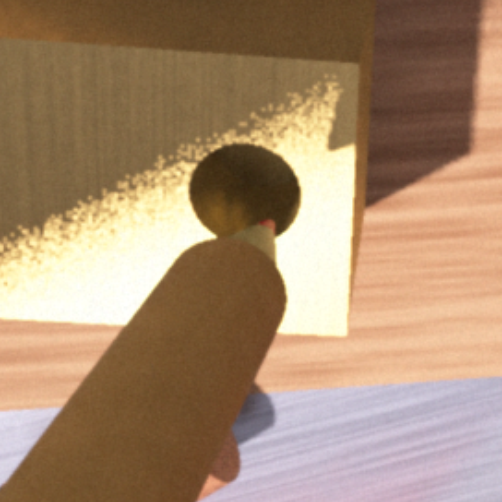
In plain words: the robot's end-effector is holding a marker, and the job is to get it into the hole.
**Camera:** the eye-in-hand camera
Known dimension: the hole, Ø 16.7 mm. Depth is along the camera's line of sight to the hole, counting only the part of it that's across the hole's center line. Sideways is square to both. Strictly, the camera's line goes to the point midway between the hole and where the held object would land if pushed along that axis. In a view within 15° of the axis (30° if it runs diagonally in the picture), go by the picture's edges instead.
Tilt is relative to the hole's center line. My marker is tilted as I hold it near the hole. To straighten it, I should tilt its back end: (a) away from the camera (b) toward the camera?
a

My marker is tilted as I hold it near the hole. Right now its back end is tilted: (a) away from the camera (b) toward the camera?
b

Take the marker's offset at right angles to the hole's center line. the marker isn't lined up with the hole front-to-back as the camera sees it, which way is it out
forward, toward the camera

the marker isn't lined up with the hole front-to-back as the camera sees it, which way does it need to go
back, away from the camera

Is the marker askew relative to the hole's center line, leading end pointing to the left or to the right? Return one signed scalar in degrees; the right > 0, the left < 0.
5

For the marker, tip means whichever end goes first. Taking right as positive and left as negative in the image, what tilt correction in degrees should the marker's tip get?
-5°

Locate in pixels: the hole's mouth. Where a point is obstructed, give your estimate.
(245, 195)

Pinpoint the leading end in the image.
(269, 224)

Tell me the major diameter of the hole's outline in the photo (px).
114 px

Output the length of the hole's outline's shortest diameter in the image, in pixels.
101 px

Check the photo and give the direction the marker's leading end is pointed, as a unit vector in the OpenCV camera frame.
[0.00, -0.28, 0.96]

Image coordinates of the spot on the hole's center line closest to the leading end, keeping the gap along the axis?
(227, 244)

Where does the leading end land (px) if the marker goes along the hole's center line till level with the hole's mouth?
(284, 176)
